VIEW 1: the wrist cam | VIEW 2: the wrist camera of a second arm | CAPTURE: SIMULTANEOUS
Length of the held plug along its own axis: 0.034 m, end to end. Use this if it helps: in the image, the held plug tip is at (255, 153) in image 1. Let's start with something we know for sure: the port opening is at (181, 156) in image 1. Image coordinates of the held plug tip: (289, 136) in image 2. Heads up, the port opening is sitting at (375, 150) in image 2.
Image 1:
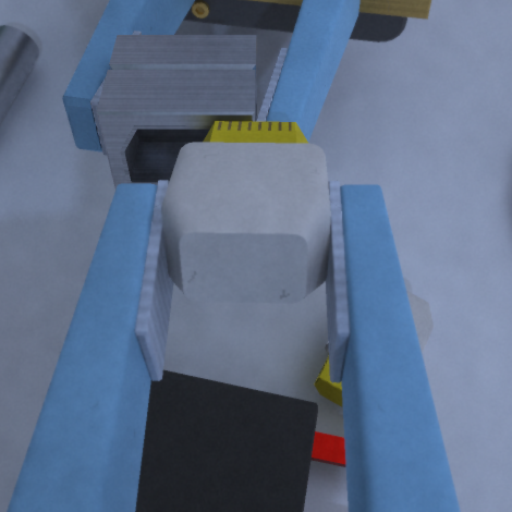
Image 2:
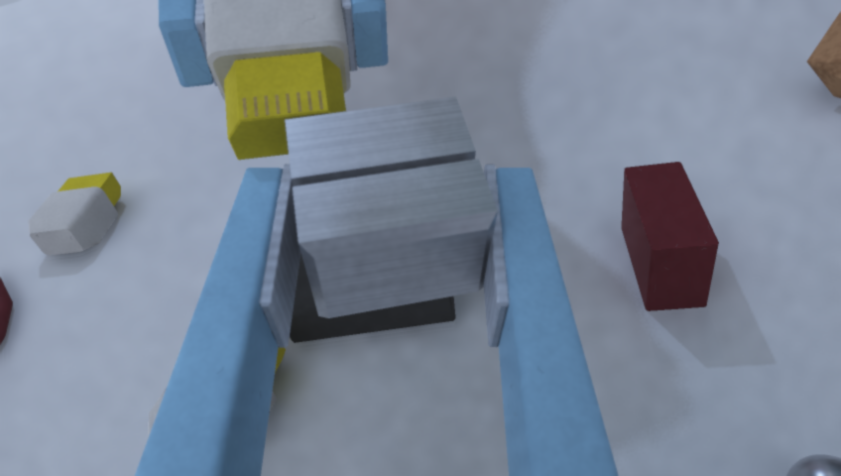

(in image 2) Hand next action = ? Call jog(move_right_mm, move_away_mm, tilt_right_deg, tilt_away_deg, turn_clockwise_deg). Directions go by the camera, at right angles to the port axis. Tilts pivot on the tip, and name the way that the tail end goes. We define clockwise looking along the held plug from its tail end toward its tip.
jog(13.4, 3.3, -2, 16, 0)
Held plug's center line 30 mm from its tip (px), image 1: (245, 251)
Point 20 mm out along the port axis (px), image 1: (170, 241)
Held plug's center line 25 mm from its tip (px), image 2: (277, 13)
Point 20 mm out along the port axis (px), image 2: (358, 74)
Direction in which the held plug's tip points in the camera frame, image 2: [0.17, 0.93, -0.34]
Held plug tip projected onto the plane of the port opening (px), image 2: (291, 148)
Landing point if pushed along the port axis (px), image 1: (256, 143)
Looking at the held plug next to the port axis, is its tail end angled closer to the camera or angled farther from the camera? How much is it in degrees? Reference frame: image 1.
Closer, 15°
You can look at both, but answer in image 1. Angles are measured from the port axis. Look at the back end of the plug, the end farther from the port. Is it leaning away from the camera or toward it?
Toward it
